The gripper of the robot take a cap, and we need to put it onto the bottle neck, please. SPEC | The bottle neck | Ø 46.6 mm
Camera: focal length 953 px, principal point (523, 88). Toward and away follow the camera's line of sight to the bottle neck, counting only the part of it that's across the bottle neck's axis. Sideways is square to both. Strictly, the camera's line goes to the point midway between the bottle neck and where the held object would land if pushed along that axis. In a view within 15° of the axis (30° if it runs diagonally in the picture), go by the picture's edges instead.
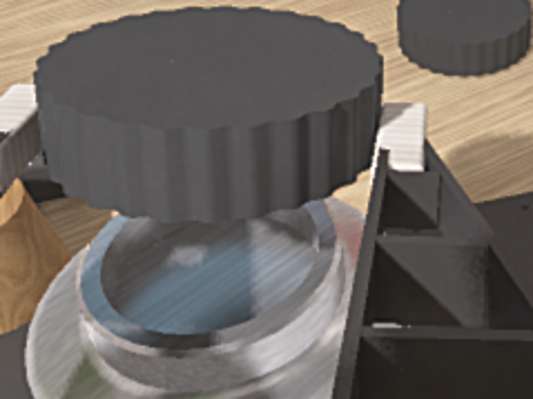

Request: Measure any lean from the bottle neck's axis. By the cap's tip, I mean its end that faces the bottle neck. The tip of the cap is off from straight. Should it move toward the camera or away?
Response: away

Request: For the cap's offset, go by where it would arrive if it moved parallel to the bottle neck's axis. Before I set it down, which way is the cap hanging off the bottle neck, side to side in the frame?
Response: Right

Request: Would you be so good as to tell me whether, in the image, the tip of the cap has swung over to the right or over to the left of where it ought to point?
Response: It has swung 8° over to the left.

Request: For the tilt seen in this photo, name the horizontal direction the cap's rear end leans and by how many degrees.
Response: Right, 8°
